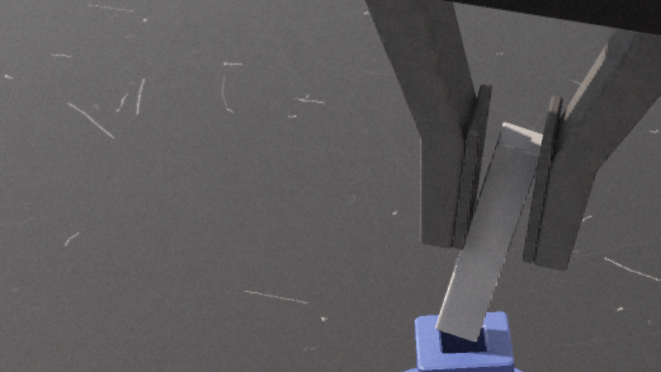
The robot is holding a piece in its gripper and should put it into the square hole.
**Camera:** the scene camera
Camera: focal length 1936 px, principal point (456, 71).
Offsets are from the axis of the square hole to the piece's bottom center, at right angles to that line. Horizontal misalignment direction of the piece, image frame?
left
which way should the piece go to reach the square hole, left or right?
right
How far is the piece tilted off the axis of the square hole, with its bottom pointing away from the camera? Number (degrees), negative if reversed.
3
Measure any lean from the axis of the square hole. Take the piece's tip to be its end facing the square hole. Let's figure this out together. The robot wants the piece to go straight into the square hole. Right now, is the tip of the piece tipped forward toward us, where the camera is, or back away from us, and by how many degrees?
Back away from us, 3 degrees.
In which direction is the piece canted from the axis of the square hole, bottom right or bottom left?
left
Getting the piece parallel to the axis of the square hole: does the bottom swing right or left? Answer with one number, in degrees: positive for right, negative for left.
17
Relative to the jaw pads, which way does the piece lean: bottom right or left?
left
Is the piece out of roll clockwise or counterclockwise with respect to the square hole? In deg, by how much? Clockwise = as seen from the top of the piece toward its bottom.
13° clockwise
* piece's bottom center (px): (458, 324)
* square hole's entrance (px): (463, 338)
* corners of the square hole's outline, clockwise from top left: (440, 327), (484, 325), (487, 350), (442, 352)
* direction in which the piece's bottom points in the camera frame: [-0.27, 0.85, 0.46]
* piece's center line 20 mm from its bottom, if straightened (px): (456, 231)
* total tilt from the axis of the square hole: 17°
